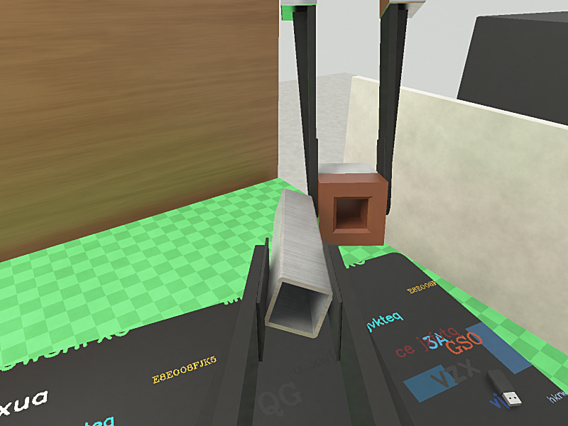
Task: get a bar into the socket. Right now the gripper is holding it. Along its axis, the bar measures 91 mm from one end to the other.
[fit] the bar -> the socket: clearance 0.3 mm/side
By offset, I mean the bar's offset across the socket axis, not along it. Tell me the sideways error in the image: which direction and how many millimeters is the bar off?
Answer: Left, 26.6 mm
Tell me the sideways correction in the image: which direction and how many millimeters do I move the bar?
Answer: Right, 26.6 mm
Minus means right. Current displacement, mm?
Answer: 26.6 mm
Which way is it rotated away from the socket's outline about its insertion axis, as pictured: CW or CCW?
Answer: CW
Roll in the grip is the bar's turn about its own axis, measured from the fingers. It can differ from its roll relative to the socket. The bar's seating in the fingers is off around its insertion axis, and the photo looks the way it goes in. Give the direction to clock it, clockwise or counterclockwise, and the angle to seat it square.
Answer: counterclockwise, 18°
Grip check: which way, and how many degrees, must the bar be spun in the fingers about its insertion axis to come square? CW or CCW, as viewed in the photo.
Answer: CCW 18°
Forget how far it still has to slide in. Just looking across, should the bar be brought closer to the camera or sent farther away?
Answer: farther away
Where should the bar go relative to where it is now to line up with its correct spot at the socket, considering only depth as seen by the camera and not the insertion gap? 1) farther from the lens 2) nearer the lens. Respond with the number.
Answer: 1
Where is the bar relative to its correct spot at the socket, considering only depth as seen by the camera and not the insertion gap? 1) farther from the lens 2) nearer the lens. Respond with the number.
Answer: 2
